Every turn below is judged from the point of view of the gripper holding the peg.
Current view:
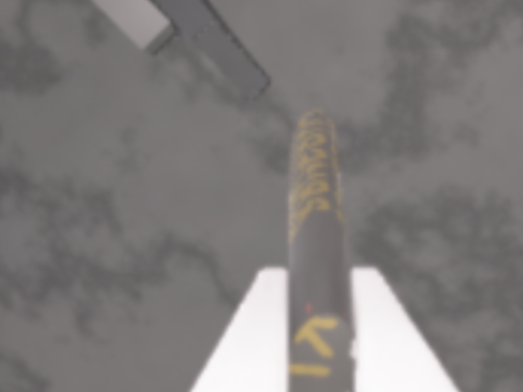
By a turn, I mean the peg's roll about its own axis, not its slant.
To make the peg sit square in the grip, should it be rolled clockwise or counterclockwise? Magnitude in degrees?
6 degrees counterclockwise
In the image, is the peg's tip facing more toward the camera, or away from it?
Away
